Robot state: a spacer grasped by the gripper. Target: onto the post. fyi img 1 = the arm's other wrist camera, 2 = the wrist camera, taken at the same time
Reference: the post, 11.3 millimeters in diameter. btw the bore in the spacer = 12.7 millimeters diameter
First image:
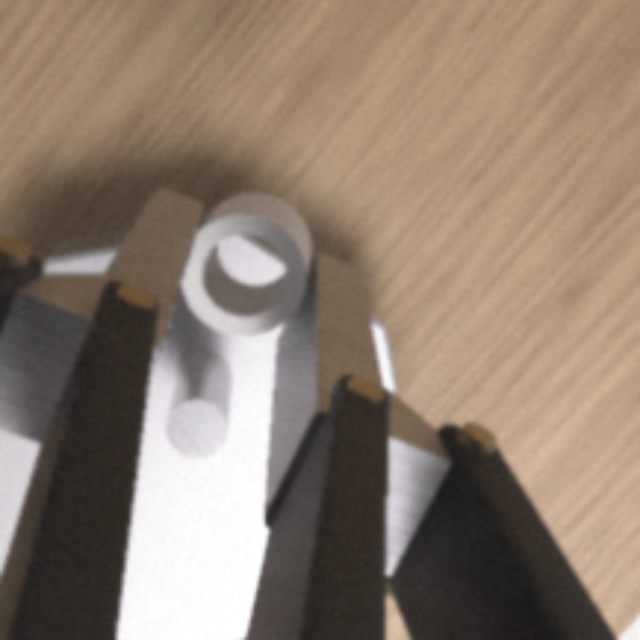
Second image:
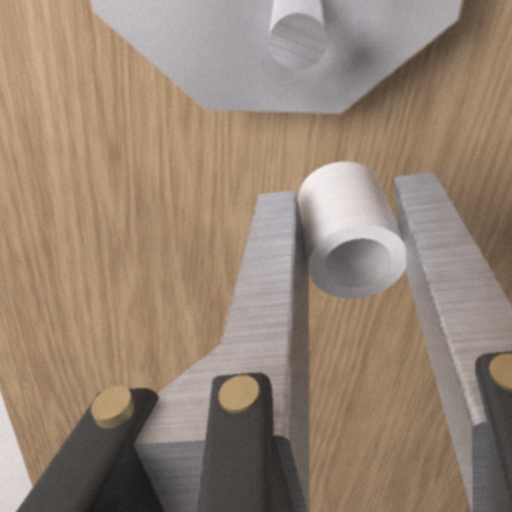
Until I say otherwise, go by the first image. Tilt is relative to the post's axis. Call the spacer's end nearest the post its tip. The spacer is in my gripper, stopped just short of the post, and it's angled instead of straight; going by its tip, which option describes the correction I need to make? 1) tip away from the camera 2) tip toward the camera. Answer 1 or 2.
2

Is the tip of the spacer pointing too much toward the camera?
No

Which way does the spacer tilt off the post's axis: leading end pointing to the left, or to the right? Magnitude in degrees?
4° right

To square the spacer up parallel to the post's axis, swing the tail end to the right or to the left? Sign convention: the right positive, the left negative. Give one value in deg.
4

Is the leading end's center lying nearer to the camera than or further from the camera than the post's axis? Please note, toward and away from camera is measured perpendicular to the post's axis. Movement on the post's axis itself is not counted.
nearer
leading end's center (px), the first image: (255, 247)
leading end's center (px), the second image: (340, 196)
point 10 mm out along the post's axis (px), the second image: (297, 61)
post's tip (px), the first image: (197, 429)
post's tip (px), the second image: (297, 42)
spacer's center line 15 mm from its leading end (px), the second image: (351, 241)
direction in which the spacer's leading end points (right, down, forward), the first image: [0.01, -0.18, 0.98]
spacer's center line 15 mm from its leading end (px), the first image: (247, 267)
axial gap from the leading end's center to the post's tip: 3 mm
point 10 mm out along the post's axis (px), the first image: (193, 453)
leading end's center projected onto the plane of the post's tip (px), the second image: (339, 188)
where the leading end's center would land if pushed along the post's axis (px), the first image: (255, 243)
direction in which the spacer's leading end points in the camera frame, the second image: [-0.04, -0.56, 0.83]

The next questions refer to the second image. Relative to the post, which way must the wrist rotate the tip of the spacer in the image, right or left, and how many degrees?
Right, 5 degrees

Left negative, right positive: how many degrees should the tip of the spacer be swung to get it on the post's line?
5°
